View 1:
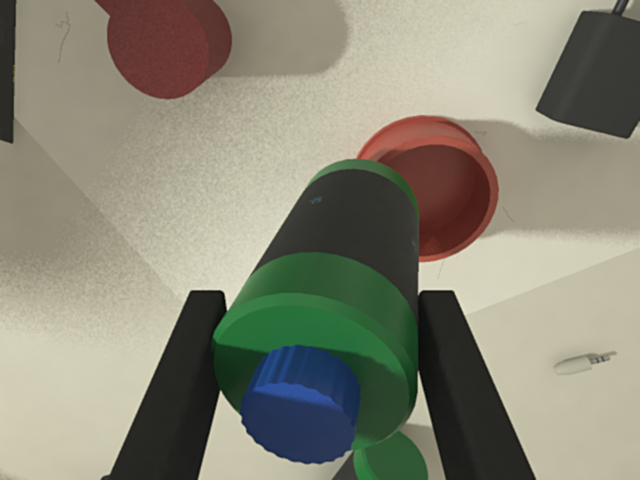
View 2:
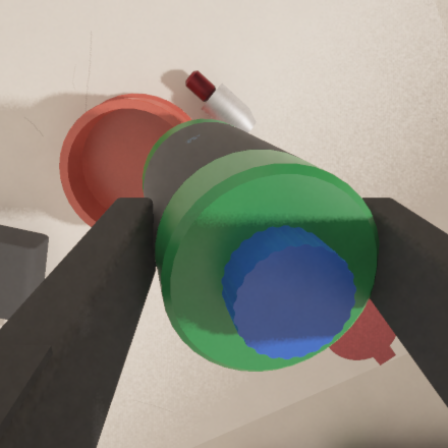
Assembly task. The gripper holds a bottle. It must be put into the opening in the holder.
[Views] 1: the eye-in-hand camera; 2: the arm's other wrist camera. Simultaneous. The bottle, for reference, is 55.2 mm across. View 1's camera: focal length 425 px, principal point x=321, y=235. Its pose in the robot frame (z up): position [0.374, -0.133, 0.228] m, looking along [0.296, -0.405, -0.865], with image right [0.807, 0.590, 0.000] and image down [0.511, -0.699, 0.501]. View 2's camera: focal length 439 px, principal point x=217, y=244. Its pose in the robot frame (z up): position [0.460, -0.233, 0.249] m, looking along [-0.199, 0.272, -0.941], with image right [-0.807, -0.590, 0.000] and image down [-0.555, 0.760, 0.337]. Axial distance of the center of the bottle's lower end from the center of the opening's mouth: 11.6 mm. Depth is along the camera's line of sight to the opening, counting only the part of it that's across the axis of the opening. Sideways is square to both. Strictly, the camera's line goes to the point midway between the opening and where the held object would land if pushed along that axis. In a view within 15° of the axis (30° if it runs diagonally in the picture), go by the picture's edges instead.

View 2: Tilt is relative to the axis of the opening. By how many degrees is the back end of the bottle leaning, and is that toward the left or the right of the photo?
12°, toward the right.
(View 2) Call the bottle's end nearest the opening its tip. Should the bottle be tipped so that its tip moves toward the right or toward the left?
Its tip should move toward the right.
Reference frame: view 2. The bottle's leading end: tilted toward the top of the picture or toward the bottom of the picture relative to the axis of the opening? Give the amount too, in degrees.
up, 2 deg
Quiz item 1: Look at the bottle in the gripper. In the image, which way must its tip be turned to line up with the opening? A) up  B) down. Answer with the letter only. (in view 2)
B
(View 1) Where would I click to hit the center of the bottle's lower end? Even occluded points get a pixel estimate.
x=358, y=214
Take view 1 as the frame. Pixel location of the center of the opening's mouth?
x=427, y=204
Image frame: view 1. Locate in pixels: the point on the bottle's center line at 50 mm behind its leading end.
x=341, y=271
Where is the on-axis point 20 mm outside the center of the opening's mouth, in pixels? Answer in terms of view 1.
x=436, y=223
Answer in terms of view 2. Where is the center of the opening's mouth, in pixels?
x=131, y=174
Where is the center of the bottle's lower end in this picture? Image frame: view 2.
x=203, y=181
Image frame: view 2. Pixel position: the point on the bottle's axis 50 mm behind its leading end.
x=227, y=213
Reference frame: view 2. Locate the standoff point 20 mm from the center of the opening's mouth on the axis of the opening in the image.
x=123, y=183
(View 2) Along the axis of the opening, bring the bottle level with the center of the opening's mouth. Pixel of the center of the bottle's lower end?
x=204, y=176
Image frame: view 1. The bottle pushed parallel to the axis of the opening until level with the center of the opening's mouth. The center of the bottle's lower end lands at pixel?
x=356, y=203
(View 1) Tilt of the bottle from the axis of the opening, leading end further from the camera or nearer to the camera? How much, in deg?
further, 6 deg
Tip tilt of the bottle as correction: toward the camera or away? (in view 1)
As correction, the tip should be tilted 6° toward the camera.
